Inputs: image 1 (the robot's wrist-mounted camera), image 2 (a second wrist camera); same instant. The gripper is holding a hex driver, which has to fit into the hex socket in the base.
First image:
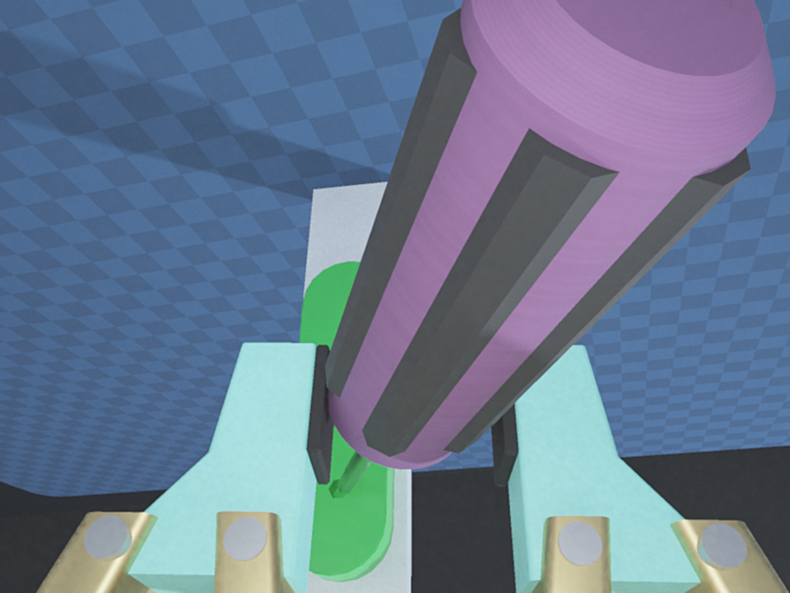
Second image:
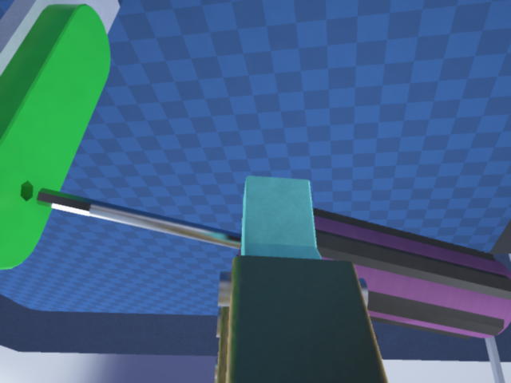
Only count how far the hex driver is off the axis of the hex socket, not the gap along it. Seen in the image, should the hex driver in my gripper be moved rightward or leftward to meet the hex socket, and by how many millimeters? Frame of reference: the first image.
Leftward, 1.7 mm

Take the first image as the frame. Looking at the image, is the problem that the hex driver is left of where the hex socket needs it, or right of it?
It's right of it.

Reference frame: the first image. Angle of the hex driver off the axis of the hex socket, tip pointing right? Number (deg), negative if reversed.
-22.9
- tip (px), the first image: [345, 486]
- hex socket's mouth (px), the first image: [338, 488]
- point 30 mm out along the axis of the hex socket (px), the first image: [292, 438]
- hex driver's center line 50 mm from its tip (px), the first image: [406, 385]
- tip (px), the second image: [39, 195]
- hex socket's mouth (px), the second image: [27, 190]
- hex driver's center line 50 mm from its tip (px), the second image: [274, 249]
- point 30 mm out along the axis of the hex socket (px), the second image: [177, 195]
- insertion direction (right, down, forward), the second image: [-0.99, -0.03, 0.10]
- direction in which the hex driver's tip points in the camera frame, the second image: [-0.94, -0.24, -0.23]
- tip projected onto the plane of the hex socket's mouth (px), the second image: [31, 195]
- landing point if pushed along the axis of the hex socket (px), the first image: [346, 488]

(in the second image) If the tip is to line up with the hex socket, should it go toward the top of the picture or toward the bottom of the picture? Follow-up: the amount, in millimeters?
up, 0.9 mm

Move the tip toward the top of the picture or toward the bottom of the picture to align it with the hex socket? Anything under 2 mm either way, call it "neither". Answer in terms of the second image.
neither

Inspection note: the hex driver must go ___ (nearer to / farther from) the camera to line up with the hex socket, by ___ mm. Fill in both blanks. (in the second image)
Nearer to, 1.4 mm

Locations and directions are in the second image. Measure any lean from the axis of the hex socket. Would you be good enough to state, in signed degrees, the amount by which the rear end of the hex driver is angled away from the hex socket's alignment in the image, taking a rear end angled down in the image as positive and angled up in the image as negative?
+12.0°
